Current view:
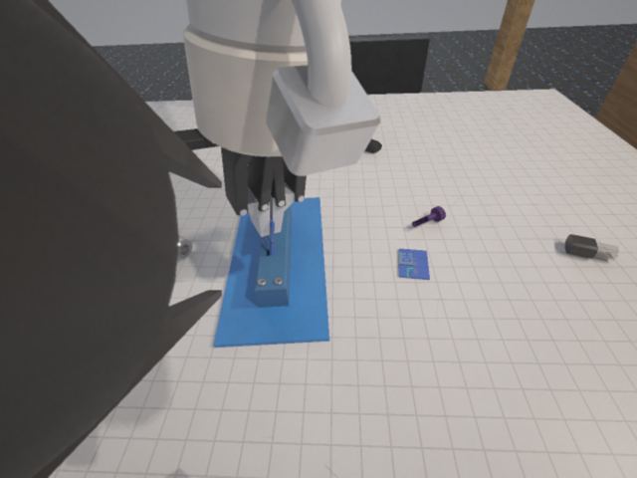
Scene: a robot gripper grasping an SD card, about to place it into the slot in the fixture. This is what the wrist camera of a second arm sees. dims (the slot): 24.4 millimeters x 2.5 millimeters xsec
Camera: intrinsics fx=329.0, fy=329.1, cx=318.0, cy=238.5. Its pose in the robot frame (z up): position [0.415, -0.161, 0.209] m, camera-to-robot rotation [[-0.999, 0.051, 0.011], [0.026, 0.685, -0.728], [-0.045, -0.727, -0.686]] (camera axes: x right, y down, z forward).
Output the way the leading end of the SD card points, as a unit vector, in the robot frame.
[0.15, 0.00, -0.99]

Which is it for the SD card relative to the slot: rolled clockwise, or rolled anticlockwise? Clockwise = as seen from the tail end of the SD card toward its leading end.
anticlockwise

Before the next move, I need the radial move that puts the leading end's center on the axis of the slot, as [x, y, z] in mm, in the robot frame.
[-1.2, -1.6, 0.0]

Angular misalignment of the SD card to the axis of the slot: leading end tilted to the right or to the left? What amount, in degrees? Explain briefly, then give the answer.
Leading end at x=266, y=244
10 mm back along its center line: x=266, y=235
If it were straight, that would be at x=264, y=235
The difference has a component of 2.0 px to the right
At about 1.31 px/mm, that's 2.0 / 1.31 = 1.5 mm
Its tail end leans asin(1.5 / 10) = 9° that way, so its leading end points to the left
Final answer: left, 9 degrees

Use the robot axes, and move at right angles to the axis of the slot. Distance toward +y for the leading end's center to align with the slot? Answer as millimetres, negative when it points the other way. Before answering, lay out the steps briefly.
Move to the right ≈ 1.5 mm, along [-0.97, -0.23, 0.00]
Move away from the viewer ≈ 1.3 mm, along [0.23, -0.97, 0.00]
y: 1.5 × -0.23 + 1.3 × -0.97 = -1.6 mm
Final answer: -1.6
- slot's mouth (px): x=268, y=245
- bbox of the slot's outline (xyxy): [266, 234, 271, 256]
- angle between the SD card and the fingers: 0 degrees
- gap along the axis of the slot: 2.6 mm
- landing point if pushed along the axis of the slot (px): x=267, y=246
